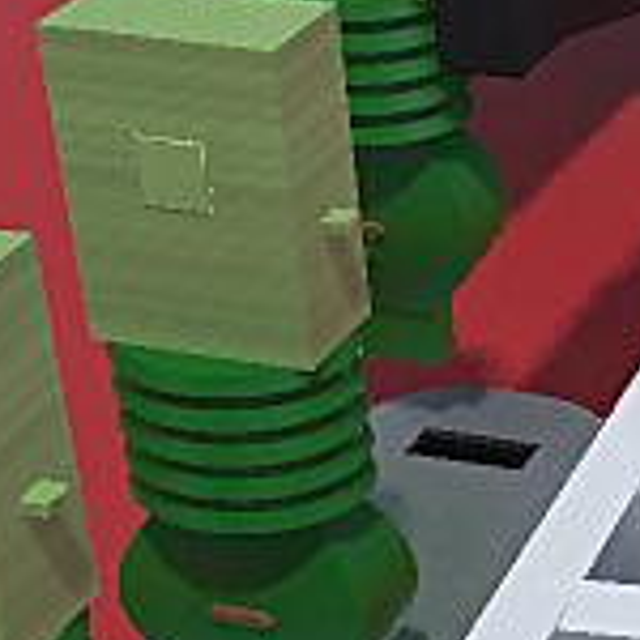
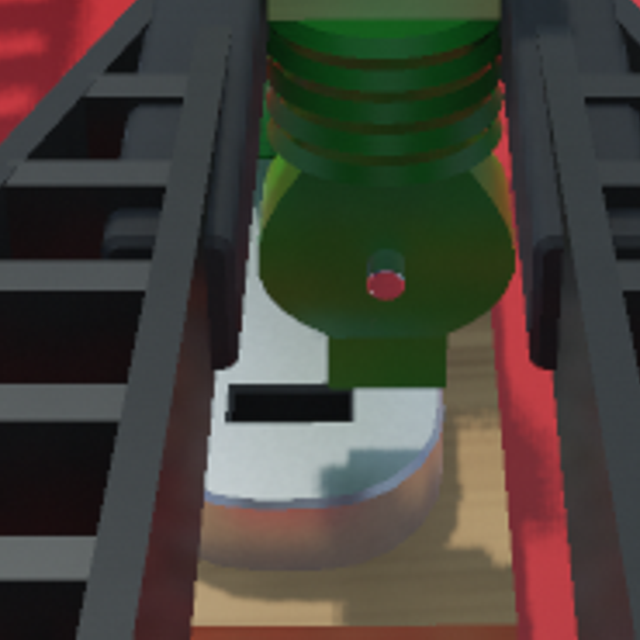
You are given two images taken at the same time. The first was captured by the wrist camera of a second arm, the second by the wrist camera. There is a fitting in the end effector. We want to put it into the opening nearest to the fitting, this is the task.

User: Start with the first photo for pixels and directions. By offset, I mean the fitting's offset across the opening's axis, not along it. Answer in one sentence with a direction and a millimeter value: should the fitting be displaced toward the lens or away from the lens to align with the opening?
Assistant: It should be displaced 6.9 mm toward the lens.

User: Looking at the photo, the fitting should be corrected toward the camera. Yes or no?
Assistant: Yes

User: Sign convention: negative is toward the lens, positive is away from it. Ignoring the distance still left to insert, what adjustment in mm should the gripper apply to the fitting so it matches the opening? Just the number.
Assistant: -6.9

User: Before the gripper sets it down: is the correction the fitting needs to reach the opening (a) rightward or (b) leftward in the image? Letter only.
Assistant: a

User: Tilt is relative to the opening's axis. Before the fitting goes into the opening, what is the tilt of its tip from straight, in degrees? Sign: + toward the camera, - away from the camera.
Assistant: -2°

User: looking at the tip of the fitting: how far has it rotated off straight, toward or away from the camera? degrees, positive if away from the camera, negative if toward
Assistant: +2°
